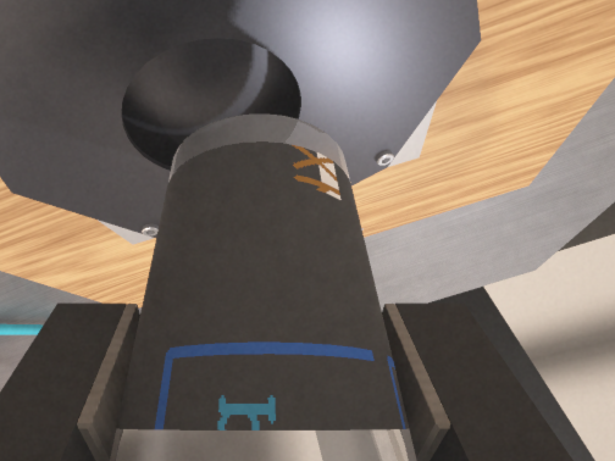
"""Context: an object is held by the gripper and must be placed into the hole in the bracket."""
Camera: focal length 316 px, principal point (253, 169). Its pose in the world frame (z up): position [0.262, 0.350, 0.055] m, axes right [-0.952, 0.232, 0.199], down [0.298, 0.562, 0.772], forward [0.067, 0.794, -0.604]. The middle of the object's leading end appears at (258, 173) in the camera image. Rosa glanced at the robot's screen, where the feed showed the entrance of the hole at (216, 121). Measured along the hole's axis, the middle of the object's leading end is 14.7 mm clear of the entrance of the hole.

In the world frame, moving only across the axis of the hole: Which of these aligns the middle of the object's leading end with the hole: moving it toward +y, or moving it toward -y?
-y
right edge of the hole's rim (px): (301, 102)
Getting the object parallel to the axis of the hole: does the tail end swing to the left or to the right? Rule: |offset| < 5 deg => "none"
right
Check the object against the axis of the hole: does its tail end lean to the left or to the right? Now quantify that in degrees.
11 deg left
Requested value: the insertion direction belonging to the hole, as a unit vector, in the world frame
[0.00, 0.00, -1.00]
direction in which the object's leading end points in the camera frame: [0.00, -0.78, 0.63]
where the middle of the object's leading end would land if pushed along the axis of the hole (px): (248, 136)
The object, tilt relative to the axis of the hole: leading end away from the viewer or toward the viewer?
away
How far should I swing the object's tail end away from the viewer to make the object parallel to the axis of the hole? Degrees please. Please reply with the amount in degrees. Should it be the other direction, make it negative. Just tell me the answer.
2
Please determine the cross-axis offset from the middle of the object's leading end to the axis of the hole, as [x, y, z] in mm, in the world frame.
[7.3, -10.2, 0.0]
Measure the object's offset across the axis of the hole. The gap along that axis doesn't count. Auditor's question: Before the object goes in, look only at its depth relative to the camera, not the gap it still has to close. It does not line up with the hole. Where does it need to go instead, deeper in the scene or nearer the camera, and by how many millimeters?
Nearer the camera, 9.2 mm
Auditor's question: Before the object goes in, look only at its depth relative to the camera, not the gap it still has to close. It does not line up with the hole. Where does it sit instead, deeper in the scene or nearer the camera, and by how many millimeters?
Deeper in the scene, 9.2 mm
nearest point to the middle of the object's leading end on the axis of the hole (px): (223, 159)
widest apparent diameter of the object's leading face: 156 px
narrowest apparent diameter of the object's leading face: 98 px
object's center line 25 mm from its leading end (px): (259, 256)
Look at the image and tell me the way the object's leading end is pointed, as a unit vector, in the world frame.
[-0.19, 0.06, -0.98]
